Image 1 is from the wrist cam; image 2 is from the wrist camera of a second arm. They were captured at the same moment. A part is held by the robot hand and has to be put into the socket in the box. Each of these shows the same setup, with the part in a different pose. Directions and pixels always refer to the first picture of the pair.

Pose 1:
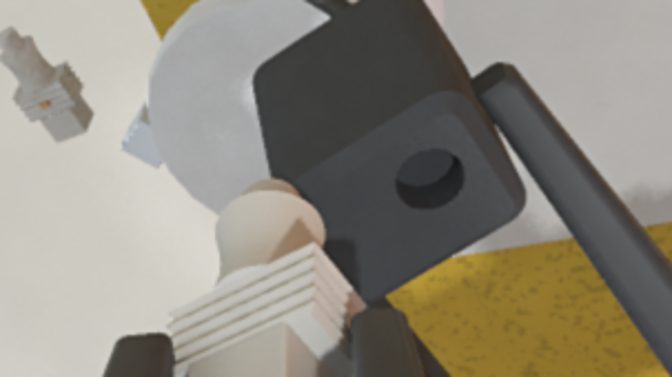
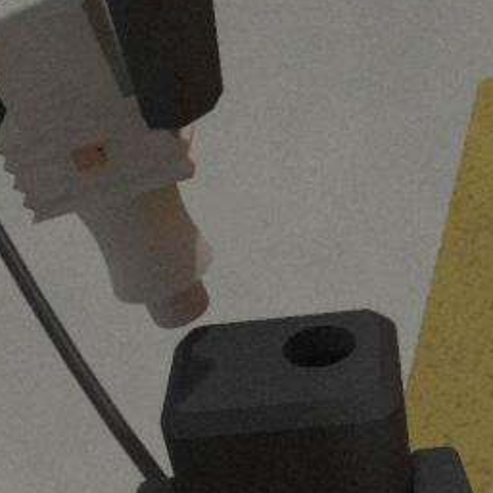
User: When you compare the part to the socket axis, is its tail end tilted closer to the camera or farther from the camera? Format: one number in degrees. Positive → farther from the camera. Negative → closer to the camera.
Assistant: 5.5
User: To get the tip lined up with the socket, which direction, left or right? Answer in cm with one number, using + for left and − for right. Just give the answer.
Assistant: -2.2
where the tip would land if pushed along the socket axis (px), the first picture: [270, 199]
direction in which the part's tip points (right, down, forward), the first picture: [0.03, -0.69, 0.72]

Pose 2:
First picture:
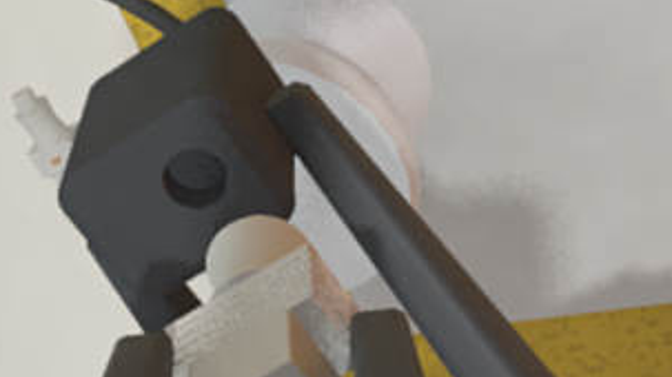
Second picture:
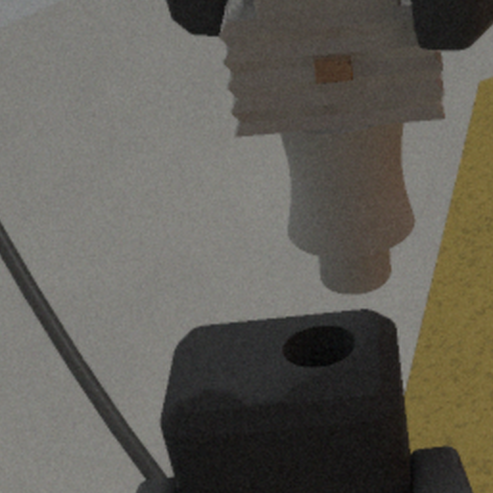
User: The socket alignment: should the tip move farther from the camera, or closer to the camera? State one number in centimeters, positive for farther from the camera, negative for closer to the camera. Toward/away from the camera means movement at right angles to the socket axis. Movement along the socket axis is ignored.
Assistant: -0.2
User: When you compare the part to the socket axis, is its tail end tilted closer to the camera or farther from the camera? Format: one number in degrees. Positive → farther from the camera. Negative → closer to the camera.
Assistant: -0.4
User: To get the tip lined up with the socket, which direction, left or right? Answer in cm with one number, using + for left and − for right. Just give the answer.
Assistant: 1.0
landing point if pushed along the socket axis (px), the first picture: [260, 195]
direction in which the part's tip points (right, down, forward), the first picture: [-0.03, -0.53, 0.85]

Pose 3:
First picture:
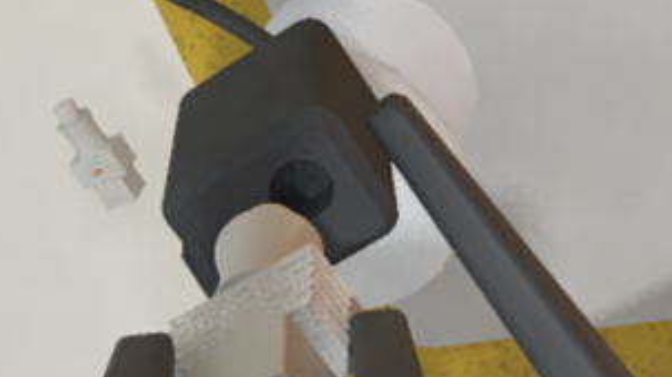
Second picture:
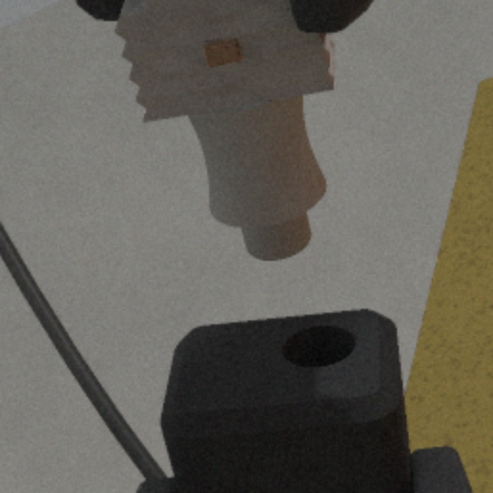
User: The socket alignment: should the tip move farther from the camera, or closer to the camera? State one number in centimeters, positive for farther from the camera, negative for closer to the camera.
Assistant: 0.1
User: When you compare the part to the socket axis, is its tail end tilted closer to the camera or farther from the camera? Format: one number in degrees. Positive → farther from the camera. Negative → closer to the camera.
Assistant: 3.9
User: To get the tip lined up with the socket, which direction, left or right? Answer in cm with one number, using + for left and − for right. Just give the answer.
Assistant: -0.5
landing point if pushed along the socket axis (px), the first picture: [271, 185]
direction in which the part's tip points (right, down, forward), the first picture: [0.03, -0.58, 0.81]
